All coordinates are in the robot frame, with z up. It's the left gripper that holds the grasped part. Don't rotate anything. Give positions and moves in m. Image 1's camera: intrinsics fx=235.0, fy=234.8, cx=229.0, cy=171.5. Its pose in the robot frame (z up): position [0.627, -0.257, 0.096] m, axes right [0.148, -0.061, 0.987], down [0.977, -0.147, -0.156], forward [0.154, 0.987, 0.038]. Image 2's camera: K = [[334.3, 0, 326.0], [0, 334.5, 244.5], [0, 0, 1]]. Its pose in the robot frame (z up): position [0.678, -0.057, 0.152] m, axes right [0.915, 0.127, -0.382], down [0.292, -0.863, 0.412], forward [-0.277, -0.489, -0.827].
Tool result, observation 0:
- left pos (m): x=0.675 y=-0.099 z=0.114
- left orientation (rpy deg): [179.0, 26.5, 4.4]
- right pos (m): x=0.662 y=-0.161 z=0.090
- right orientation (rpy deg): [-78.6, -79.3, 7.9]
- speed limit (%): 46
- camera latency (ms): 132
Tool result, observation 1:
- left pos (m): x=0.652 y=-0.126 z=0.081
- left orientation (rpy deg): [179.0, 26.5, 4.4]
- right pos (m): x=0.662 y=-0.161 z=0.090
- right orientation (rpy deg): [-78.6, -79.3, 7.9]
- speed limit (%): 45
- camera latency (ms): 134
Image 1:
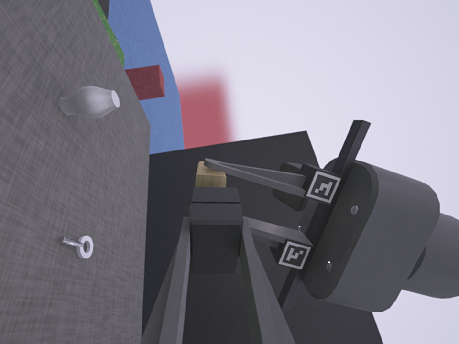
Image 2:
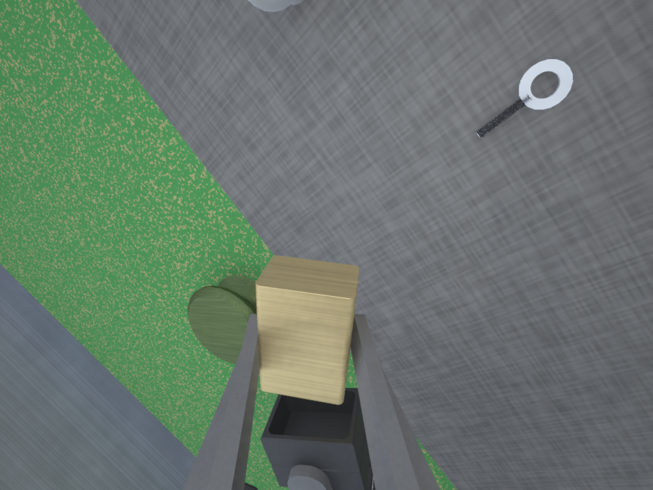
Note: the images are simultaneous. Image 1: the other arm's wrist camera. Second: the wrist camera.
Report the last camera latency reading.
134 ms
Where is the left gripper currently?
x=0.652 y=-0.126 z=0.081
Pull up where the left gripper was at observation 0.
x=0.675 y=-0.099 z=0.114
